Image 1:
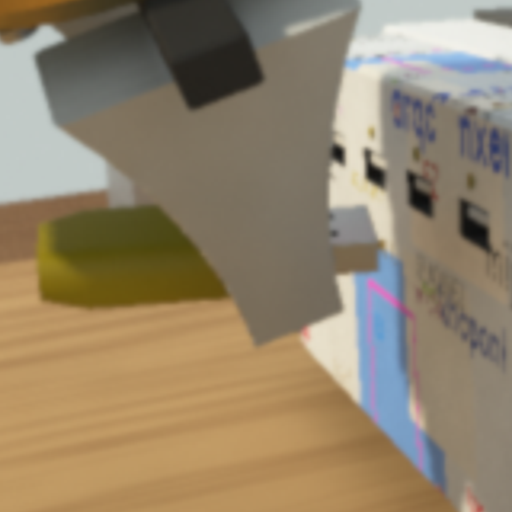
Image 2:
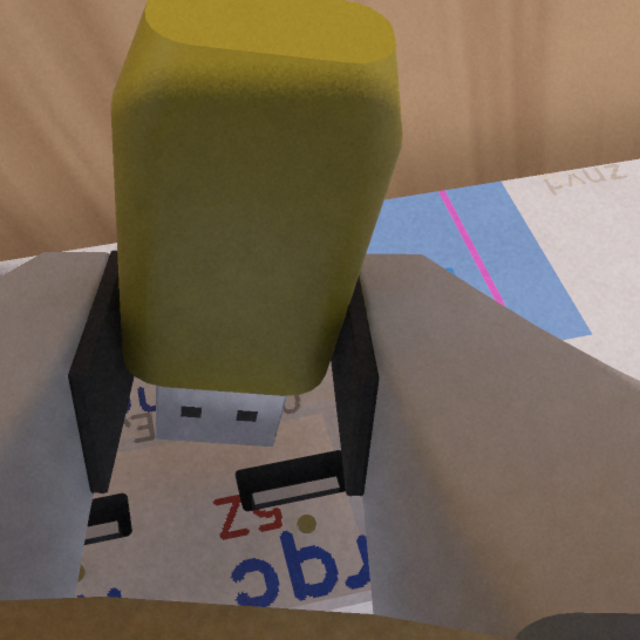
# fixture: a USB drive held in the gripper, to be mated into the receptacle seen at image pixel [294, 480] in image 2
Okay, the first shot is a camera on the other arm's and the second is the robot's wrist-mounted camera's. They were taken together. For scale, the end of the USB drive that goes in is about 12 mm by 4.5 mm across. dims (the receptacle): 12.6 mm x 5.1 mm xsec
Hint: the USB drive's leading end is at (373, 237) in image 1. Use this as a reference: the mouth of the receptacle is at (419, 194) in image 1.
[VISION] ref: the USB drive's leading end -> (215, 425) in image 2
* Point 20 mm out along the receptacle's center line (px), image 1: (273, 207)
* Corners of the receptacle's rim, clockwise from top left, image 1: (406, 168), (431, 182), (433, 220), (408, 205)
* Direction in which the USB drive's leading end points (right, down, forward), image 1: [1.00, -0.07, 0.06]
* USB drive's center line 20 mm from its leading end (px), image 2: (233, 295)
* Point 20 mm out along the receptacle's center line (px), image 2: (303, 380)
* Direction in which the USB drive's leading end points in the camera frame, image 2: [-0.11, 0.58, 0.81]
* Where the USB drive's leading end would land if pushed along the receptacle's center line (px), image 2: (219, 463)
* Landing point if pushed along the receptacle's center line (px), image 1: (437, 231)

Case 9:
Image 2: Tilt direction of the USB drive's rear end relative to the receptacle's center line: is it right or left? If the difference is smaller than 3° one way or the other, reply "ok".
Right

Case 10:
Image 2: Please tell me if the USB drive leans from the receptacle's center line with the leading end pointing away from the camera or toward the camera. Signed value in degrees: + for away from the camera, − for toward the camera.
-2

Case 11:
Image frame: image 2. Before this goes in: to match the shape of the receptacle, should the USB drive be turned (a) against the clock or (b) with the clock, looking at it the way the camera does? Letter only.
a

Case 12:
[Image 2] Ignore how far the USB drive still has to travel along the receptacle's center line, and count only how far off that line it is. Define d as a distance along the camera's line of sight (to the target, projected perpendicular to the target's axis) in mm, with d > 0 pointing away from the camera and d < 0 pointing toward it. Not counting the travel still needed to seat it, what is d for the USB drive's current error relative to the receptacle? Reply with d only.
2.0

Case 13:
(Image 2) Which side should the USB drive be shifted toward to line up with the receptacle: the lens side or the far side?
the lens side

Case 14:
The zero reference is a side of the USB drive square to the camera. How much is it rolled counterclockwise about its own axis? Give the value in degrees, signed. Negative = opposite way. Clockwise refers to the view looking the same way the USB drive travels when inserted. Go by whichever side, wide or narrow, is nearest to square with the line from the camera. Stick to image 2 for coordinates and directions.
4

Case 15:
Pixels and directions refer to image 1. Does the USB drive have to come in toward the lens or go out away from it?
out

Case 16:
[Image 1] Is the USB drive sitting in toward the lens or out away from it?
in
